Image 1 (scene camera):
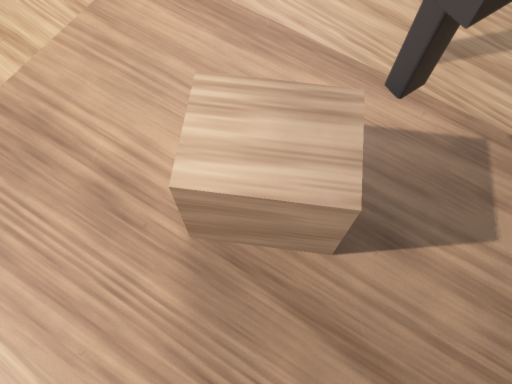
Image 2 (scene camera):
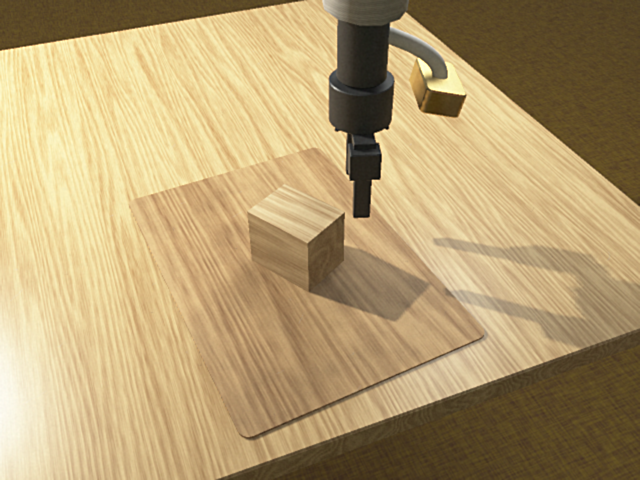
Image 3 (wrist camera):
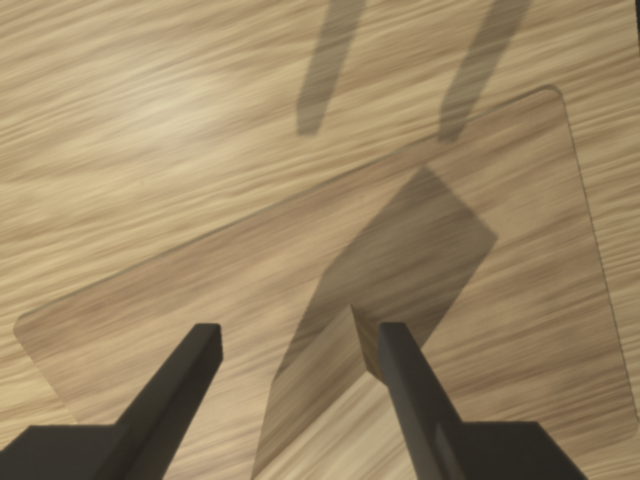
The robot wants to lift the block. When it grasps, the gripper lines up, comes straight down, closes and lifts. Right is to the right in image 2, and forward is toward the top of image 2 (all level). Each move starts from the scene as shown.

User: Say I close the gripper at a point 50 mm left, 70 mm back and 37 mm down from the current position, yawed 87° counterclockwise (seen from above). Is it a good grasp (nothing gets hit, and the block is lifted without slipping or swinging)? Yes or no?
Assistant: No

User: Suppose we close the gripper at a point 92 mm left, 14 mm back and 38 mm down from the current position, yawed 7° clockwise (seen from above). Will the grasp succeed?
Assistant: No.

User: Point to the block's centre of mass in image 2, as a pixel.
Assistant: (296, 236)
